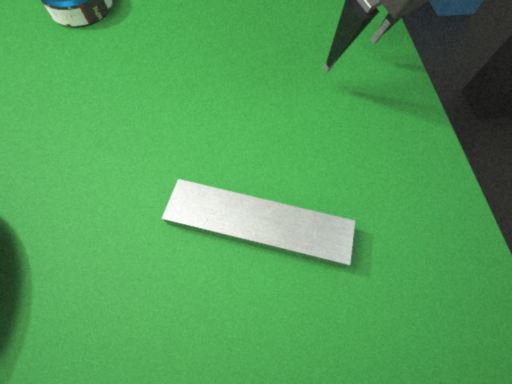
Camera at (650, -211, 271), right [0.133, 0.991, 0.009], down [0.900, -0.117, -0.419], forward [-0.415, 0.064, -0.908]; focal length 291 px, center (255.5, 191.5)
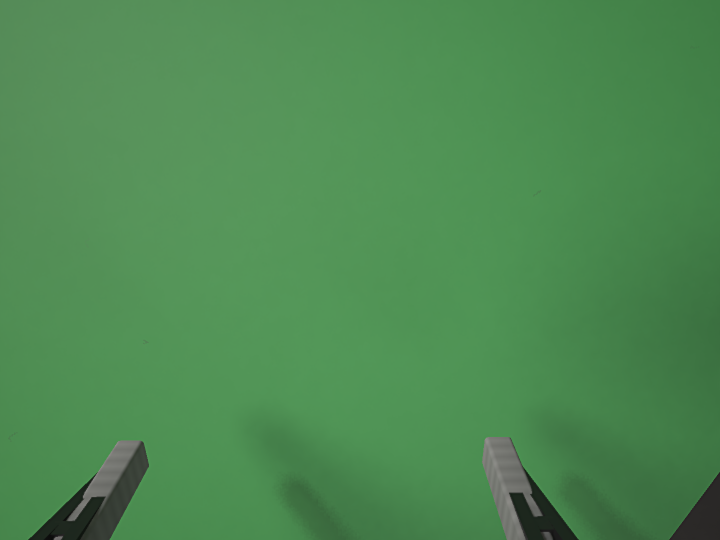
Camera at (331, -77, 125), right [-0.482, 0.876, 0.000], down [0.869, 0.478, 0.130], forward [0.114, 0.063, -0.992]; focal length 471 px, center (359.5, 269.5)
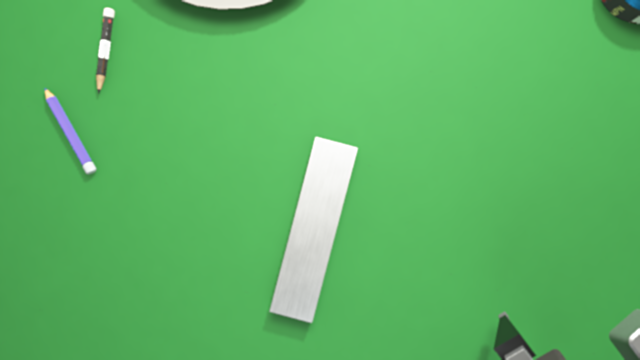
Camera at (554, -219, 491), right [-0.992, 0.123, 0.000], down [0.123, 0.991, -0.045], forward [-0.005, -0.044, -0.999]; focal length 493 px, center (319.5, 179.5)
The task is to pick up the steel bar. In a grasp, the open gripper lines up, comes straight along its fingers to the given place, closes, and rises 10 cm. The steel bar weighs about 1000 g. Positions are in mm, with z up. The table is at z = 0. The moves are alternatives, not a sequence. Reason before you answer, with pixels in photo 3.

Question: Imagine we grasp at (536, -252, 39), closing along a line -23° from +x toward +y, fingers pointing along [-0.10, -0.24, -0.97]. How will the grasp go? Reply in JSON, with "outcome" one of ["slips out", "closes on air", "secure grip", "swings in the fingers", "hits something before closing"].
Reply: Open fingertips: (297, 153) and (371, 174)
Their height above the table: 39 mm
Way in: clear.
Between the pads: nothing. They close 20 mm short of it.
Answer: {"outcome": "closes on air"}

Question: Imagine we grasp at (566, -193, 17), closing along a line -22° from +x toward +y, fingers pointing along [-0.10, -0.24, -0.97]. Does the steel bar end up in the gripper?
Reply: Open fingertips: (275, 220) and (346, 239)
Their height above the table: 17 mm
Way in: clear.
The fingers overlap it by 3 mm from their tips.
Width at the pads: 41 mm
Once gripped, the pads press on it head-on.
Weight: about 1000 g
Center of mass: (314, 228)
The pads can hold that.
Answer: Yes.

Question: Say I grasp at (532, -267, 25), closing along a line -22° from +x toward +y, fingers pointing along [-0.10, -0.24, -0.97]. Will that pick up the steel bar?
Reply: Open fingertips: (300, 139) and (372, 158)
Their height above the table: 25 mm
Way in: clear.
Between the pads: nothing. They close 6 mm short of it.
Answer: No.

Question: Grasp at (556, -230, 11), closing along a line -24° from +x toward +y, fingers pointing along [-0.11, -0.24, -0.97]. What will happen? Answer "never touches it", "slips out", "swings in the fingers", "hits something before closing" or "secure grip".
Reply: Open fingertips: (281, 179) and (350, 201)
Their height above the table: 11 mm
Way in: clear.
The fingers overlap it by 8 mm from their tips.
Width at the pads: 42 mm
Once gripped, the pads press on it about 5° from head-on.
Weight: about 1000 g
Center of mass: (314, 228)
That's more twist than the pads can resist.
Answer: swings in the fingers
